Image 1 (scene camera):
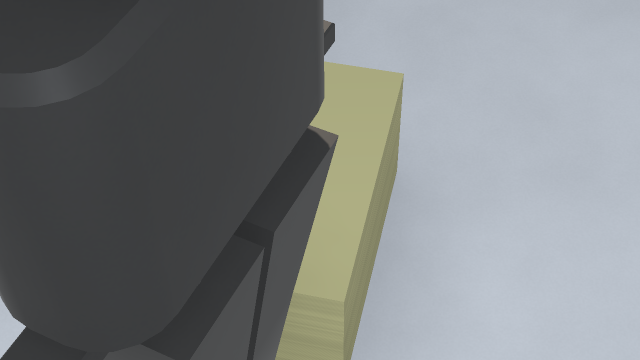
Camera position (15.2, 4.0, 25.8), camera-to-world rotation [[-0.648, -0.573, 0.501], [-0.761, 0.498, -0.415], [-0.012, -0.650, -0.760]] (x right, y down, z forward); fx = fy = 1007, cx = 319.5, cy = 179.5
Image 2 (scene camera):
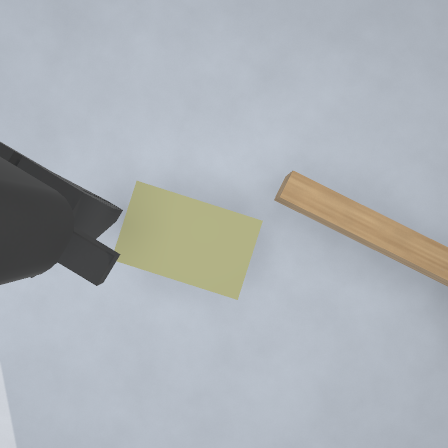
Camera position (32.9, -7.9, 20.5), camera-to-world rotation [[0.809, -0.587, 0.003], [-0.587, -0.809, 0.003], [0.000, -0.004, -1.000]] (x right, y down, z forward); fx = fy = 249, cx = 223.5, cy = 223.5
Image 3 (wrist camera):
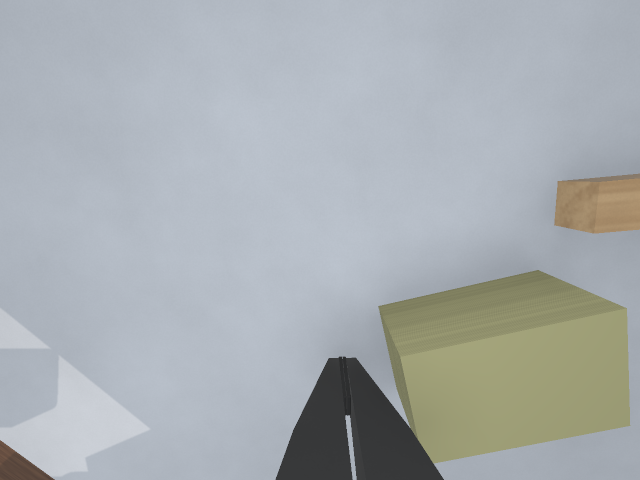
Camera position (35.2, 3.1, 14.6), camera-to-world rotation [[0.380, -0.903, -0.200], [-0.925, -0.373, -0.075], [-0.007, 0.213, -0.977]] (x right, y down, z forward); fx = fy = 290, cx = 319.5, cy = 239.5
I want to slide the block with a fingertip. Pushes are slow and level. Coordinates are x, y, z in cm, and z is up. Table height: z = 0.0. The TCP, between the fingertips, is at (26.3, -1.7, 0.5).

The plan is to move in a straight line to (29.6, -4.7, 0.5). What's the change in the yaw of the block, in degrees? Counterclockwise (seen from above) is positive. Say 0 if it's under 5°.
-14

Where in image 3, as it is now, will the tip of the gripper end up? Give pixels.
(417, 333)

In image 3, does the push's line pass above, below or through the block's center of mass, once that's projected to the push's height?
Above it
